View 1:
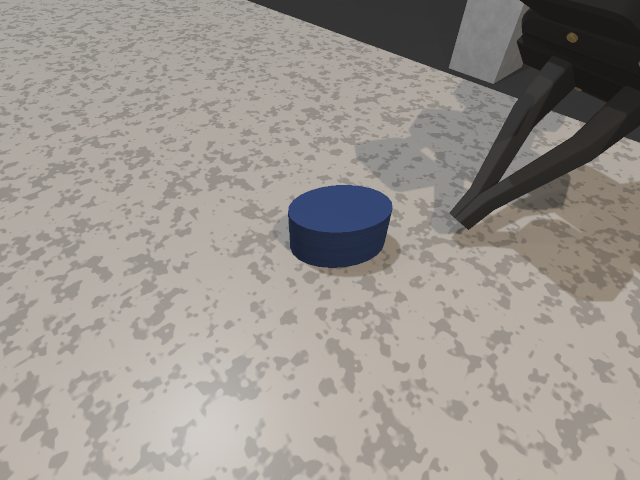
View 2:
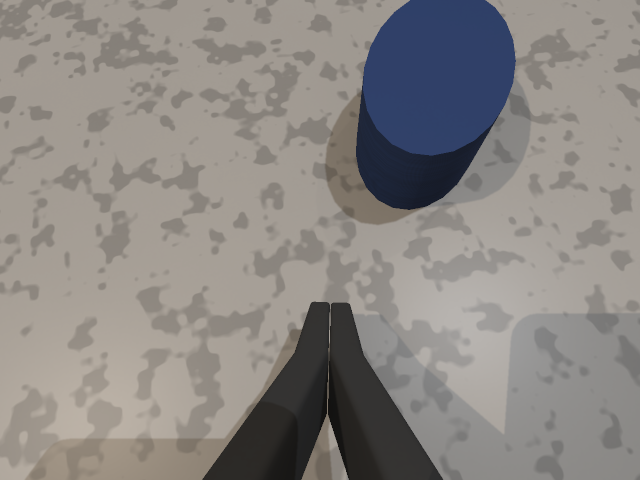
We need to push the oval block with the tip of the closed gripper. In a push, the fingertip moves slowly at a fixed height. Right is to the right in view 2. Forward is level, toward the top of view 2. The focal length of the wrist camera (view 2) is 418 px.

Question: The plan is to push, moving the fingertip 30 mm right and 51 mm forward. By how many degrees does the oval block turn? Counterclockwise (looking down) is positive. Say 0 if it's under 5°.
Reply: 15
